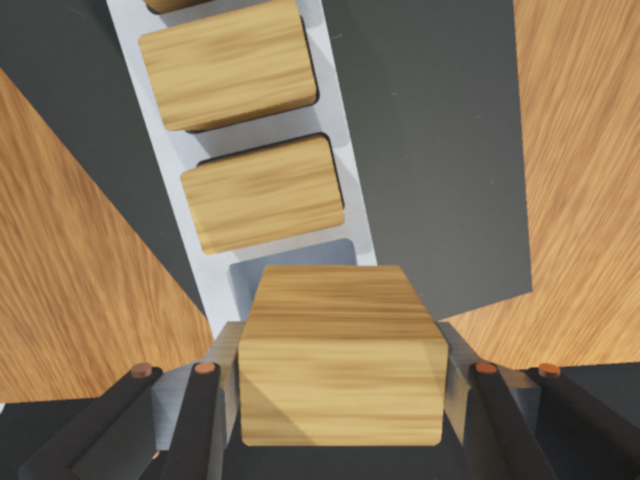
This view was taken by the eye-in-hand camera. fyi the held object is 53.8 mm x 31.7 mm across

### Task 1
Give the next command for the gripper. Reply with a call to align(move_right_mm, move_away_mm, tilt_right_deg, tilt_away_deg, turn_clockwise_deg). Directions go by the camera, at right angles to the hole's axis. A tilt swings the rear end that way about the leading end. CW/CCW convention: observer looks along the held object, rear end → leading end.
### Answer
align(-14.9, 1.7, 0, 0, -14)
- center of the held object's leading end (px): (332, 303)
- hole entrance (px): (297, 288)
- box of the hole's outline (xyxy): [223, 236, 368, 337]
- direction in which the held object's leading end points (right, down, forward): [0.00, -0.25, 0.97]
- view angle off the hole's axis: 20°
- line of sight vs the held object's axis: 22°
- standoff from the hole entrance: 22 mm
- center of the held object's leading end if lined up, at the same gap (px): (295, 307)
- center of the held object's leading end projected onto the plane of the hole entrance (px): (330, 284)
